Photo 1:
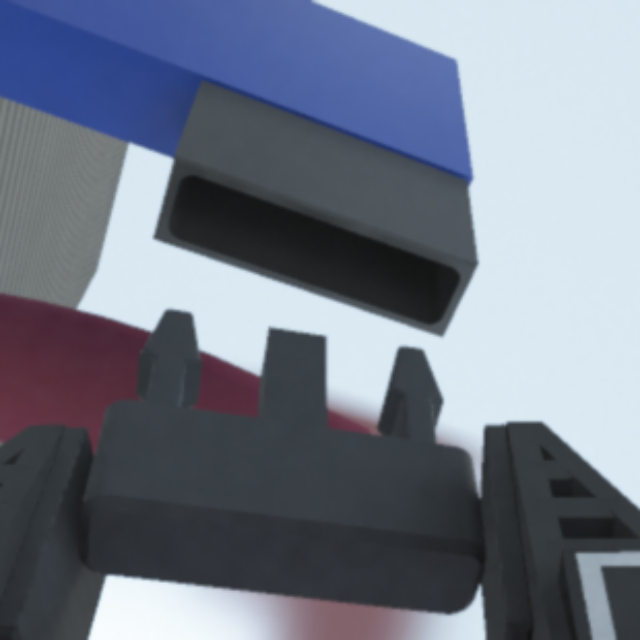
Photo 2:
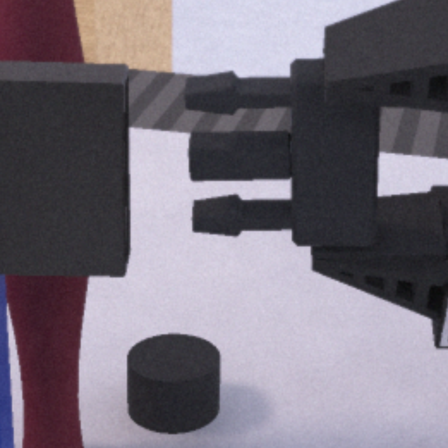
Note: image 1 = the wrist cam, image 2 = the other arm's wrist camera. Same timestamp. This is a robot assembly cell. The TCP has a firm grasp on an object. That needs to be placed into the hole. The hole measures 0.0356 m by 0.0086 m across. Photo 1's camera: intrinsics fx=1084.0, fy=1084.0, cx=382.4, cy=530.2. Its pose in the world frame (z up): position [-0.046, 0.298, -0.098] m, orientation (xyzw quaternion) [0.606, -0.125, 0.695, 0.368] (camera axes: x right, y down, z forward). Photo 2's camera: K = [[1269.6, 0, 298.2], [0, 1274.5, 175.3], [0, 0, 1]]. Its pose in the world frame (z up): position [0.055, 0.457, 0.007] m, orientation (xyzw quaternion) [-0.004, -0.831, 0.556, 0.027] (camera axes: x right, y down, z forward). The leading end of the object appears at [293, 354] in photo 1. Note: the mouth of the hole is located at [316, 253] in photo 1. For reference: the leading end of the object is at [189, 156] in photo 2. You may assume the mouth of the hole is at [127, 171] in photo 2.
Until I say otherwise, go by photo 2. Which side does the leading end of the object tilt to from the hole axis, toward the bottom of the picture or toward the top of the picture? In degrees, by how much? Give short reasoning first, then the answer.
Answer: Leading end at [189, 156]
30 mm back along its center line: [345, 154]
If it were straight, that would be at [345, 160]
The difference has a component of 6.3 px toward the top of the picture
At about 5.2 px/mm, that's 6.3 / 5.2 = 1.2 mm
Its rear end leans asin(1.2 / 30) = 2° that way, so its leading end points toward the bottom of the picture
=> Down, 2°
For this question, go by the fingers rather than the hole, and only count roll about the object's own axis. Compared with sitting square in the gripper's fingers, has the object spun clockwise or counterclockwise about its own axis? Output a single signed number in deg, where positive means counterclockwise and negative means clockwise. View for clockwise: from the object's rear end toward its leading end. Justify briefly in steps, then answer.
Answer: Across its leading end, its midline runs from [185, 85] to [193, 223]
Square in the fingers, that would run from [184, 95] to [193, 212]
So it's rolled about 13° clockwise
=> -13
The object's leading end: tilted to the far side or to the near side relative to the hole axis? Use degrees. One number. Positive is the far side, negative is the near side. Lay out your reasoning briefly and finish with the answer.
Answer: If it were straight, the object would be seen about 88° from end-on
It's seen about 86° from end-on
Its rear end leans 88 - 86 = 2° to the near side, so its leading end points to the far side
=> +2
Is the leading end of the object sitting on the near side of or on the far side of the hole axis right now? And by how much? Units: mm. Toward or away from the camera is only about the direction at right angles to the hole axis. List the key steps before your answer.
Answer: Photo 2: leading end at [189, 156], hole at [127, 171]
Photo 1: leading end at [293, 354], hole at [316, 253]
Let g be the gap along the axis, d the offset away from photo 2's camera, and s the offset downward in photo 2
s ≈ -3.1 mm
In photo 2 it looks 11.8 mm out along the axis: 1.0 g + 0.09 d = 11.8
In photo 1 it looks 11.8 mm out along the axis: 0.46 g + 0.73 d - 0.51 s = 11.8
Solving: g = 11.2 mm, d = 7.0 mm
=> Far side, 7.0 mm
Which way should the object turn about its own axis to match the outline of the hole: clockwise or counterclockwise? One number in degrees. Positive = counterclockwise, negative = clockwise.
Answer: -9
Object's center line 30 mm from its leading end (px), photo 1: [288, 522]
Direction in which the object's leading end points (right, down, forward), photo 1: [-0.04, -0.67, 0.74]
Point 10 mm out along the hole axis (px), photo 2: [181, 172]
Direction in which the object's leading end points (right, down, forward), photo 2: [-1.00, 0.02, -0.02]
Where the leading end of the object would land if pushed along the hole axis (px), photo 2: [130, 155]
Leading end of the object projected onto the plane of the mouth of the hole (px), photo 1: [299, 306]
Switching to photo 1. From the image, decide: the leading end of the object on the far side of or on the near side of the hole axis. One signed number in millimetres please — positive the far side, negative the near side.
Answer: +7.5
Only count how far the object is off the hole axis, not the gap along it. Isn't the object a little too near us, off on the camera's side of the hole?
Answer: No
